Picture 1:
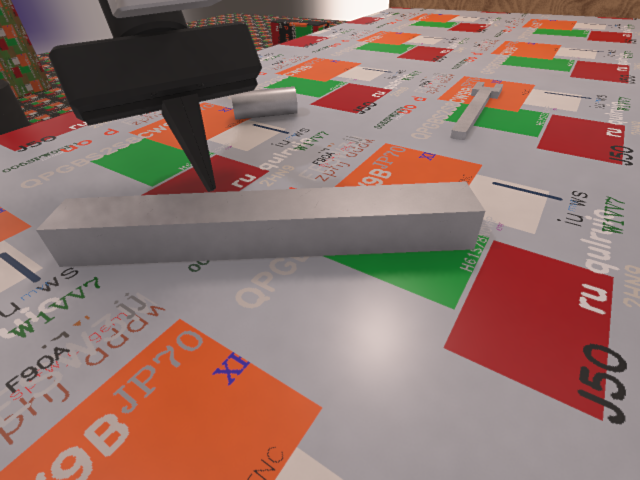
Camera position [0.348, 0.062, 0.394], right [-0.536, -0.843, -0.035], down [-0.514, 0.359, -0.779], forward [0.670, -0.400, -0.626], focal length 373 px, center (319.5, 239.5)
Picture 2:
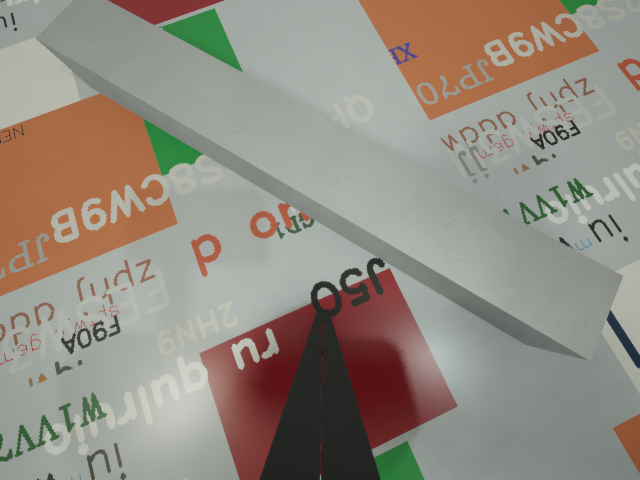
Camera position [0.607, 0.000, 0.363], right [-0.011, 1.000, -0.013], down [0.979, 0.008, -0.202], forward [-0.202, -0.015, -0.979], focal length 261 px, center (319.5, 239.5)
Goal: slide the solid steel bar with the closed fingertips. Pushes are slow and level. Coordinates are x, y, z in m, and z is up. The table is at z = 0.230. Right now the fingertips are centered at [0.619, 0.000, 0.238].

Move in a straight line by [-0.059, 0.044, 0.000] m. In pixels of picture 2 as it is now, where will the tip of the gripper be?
[410, 200]

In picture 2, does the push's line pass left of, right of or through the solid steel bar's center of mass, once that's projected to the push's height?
Right of it

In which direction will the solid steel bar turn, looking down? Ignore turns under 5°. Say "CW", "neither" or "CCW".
CCW

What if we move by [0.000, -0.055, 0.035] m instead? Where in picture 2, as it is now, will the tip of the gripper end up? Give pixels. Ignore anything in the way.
[157, 328]
